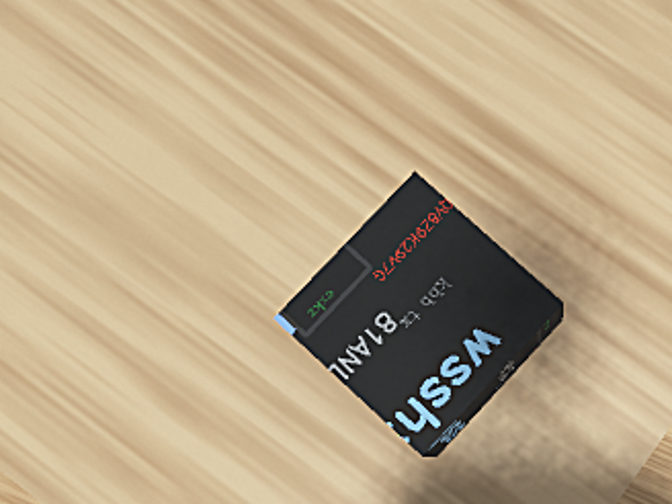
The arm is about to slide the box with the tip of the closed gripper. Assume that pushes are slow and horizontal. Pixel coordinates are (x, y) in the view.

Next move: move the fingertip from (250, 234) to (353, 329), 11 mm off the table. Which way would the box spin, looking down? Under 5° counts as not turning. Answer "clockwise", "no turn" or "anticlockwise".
anticlockwise
